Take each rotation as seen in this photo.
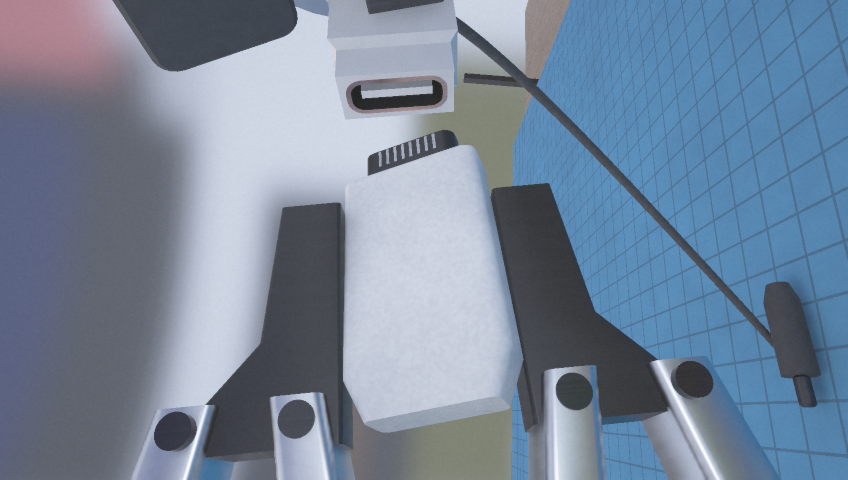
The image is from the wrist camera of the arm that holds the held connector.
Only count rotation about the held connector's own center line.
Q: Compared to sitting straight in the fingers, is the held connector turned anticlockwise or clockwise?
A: Anticlockwise
